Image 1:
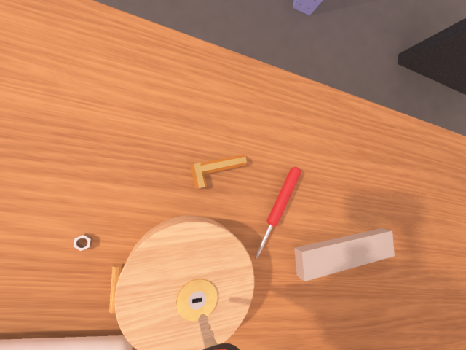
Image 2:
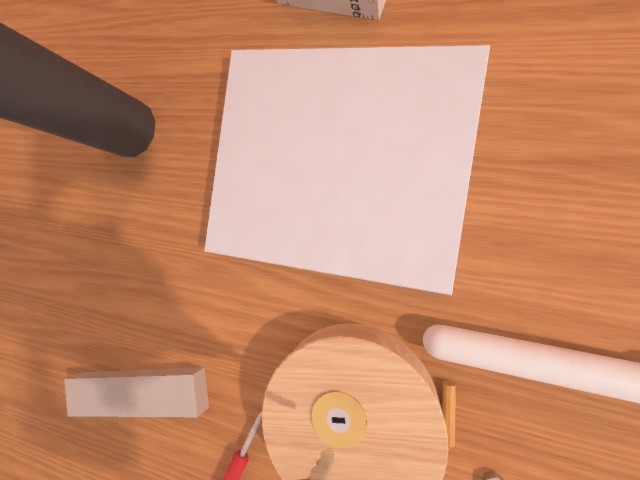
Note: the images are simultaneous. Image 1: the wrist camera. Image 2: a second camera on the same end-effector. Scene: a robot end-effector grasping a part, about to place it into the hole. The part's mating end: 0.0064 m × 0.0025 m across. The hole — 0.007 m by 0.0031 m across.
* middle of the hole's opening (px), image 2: (338, 420)

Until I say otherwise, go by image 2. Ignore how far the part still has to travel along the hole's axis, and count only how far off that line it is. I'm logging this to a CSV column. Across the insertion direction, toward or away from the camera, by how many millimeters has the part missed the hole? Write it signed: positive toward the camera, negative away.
-1.7

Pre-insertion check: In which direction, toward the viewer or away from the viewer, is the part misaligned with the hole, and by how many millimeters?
Away from the viewer, 1.7 mm
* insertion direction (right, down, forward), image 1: [-0.29, 0.01, 0.96]
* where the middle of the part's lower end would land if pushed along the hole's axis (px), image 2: (337, 423)
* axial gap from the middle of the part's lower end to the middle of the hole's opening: 20.5 mm

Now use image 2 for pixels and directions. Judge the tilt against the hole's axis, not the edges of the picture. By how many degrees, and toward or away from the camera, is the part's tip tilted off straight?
4 degrees, away from the camera.

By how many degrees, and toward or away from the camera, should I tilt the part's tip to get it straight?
4 degrees, toward the camera.
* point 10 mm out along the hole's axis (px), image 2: (334, 432)
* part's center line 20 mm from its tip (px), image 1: (210, 343)
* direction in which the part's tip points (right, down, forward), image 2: [0.30, 0.11, 0.95]

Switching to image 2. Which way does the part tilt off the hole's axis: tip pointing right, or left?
right

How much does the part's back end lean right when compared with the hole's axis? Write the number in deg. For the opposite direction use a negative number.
-5
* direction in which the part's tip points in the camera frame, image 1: [-0.34, -0.09, 0.94]
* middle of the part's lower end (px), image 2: (329, 451)
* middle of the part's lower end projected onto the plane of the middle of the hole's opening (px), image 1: (197, 297)
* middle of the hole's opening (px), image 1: (197, 300)
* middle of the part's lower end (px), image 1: (202, 316)
